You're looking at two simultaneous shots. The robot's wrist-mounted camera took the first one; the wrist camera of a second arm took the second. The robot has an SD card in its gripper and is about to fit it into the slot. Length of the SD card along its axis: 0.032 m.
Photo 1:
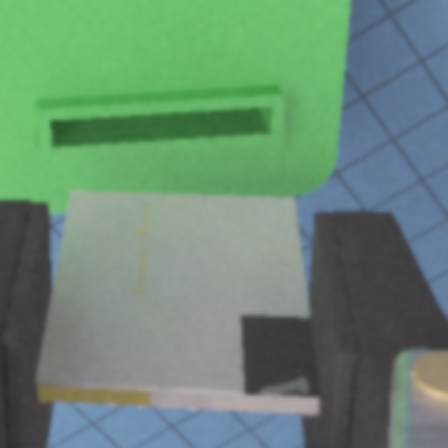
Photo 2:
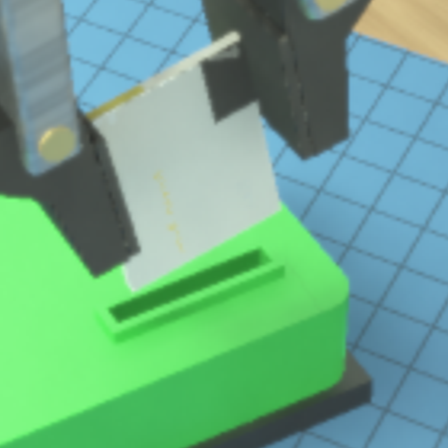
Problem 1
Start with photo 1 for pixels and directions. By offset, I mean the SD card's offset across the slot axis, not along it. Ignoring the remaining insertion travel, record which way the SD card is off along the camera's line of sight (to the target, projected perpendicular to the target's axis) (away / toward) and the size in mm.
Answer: Away, 4 mm
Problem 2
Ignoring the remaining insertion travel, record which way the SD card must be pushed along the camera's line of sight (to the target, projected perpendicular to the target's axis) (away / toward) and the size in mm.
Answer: Toward, 4 mm
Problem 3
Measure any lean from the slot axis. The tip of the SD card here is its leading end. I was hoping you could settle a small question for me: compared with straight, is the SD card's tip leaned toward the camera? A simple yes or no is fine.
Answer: No
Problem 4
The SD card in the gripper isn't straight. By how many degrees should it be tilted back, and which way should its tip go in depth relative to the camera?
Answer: 5°, tip toward the camera
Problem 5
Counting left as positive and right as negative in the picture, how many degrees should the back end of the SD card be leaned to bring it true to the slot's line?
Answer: -10°
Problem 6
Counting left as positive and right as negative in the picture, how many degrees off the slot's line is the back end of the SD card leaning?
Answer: 10°
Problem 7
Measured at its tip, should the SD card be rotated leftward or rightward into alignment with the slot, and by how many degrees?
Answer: Leftward, 10°
